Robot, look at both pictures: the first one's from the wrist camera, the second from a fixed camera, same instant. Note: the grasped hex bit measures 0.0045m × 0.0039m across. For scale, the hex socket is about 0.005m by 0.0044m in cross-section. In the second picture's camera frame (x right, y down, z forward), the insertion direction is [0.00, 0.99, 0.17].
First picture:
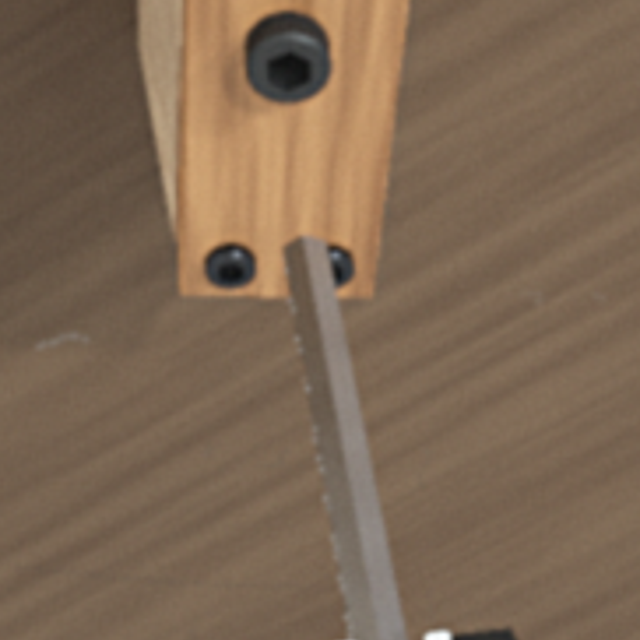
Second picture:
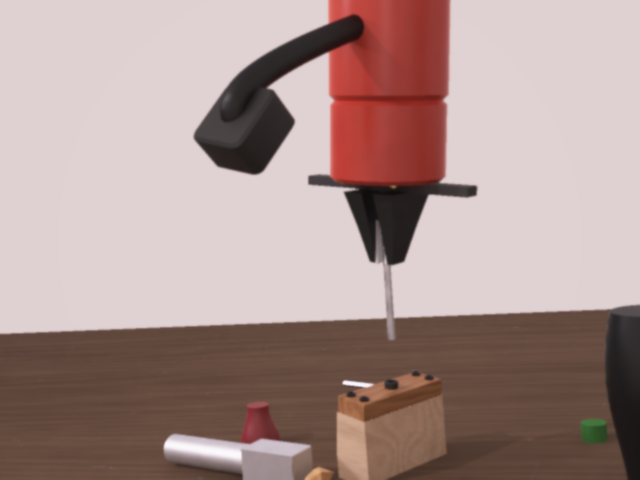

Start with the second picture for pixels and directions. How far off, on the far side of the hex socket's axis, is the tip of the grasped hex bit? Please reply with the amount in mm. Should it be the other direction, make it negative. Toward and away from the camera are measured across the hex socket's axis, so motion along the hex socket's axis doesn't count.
-0.1
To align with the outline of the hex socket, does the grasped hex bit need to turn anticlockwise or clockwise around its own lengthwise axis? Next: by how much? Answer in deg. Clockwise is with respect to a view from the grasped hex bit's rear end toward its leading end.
9° clockwise
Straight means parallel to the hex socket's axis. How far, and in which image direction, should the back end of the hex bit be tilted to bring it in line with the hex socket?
4° to the right
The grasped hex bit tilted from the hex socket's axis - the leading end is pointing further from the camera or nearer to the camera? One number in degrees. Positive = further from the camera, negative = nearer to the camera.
-1
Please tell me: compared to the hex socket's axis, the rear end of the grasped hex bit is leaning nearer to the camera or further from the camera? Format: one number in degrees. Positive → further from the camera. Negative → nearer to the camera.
+1
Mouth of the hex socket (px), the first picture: x=289, y=71
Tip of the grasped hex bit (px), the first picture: x=304, y=251
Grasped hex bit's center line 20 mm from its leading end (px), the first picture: x=335, y=410
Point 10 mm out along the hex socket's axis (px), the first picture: x=294, y=136
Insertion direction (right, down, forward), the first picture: [-0.10, -0.74, 0.67]
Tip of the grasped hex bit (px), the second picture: x=391, y=339
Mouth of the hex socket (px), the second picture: x=391, y=381
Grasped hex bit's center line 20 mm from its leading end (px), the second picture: x=389, y=307
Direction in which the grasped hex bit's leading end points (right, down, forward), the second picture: [0.07, 0.99, 0.15]
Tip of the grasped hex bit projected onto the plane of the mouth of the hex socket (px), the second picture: x=391, y=381
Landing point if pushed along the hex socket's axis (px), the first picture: x=289, y=71
